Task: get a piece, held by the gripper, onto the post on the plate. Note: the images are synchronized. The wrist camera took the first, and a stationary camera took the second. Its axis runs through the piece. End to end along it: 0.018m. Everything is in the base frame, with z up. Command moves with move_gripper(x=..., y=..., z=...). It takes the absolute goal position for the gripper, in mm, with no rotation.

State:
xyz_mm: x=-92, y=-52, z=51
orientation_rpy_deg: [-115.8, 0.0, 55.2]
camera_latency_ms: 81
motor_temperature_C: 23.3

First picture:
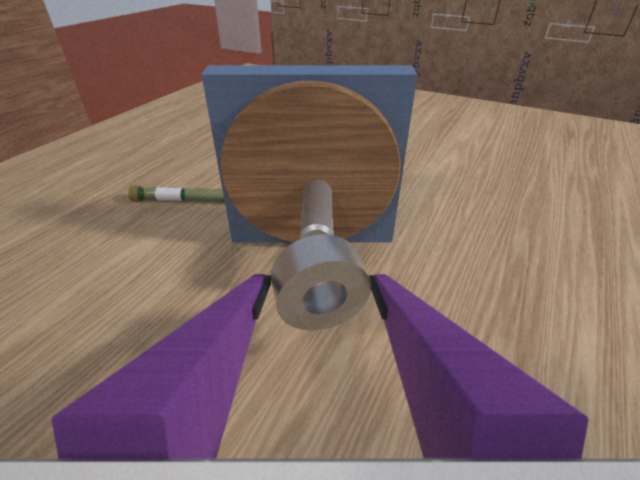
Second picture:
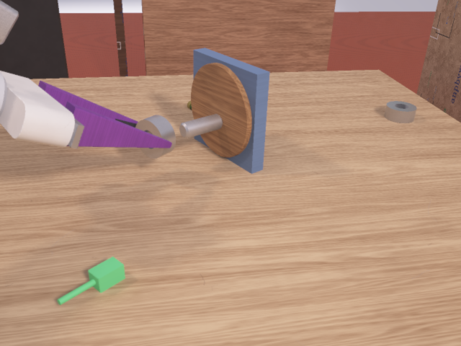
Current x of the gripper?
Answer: -92

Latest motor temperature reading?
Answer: 23.3 C

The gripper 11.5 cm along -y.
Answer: move_gripper(x=-92, y=-167, z=51)
